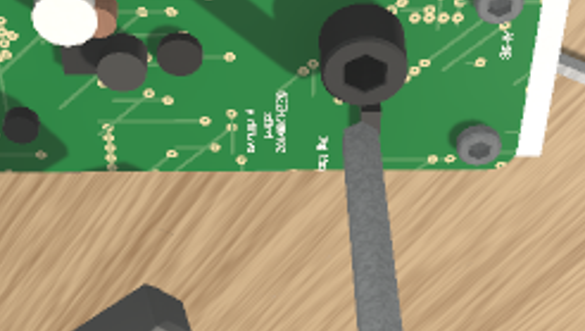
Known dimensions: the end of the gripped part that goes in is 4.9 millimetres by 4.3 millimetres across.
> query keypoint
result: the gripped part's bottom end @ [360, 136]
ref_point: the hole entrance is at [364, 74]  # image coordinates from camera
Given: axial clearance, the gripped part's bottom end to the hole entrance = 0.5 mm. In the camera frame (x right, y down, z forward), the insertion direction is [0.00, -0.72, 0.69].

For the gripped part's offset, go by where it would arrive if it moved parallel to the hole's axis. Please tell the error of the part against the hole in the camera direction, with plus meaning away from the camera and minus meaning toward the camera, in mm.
+9.5 mm
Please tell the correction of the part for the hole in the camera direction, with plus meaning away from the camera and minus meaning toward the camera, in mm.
-9.5 mm
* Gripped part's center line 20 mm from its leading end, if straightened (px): [368, 253]
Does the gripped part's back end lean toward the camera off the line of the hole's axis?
Yes
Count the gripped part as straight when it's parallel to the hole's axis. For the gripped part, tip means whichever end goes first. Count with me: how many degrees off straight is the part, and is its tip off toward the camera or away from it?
8 degrees, away from the camera.
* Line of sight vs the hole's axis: 39 deg
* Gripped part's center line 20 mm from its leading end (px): [370, 234]
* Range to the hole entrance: 16.8 cm
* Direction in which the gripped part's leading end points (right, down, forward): [0.00, -0.61, 0.79]
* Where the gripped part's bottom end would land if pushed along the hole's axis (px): [359, 134]
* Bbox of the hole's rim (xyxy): [343, 56, 385, 91]
